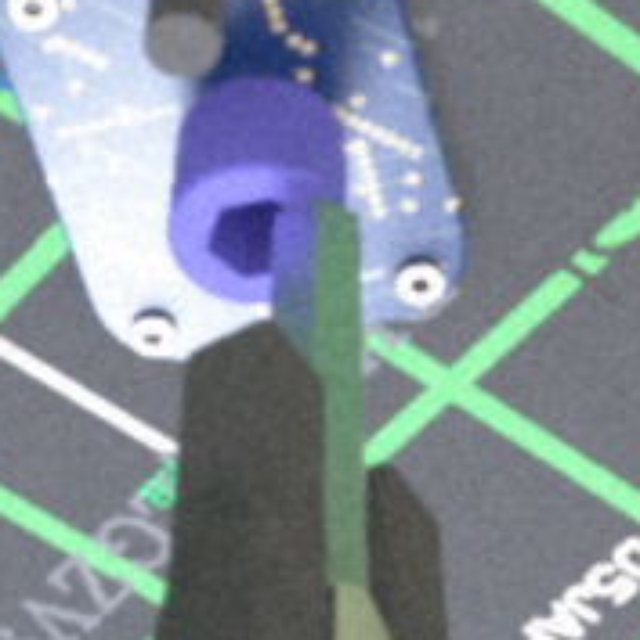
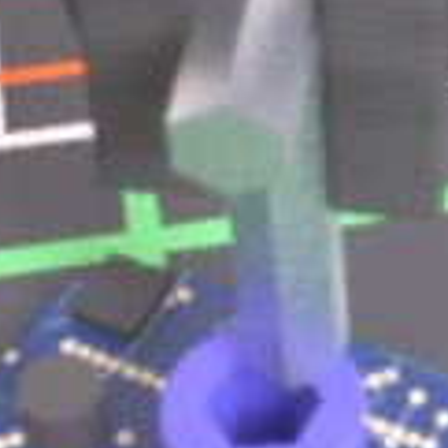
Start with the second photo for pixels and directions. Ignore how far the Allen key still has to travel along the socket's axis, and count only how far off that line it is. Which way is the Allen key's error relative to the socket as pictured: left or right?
Right

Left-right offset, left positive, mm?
-2.9 mm

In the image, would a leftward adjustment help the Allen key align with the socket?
Yes

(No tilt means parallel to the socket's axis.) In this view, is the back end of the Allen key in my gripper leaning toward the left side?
Yes

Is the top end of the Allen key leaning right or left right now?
Left

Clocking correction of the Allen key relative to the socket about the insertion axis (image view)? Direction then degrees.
CW 18 deg

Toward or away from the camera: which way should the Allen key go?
Toward the camera

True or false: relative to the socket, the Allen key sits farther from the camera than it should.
True

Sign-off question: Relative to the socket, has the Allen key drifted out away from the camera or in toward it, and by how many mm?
Out away from the camera, 4.5 mm
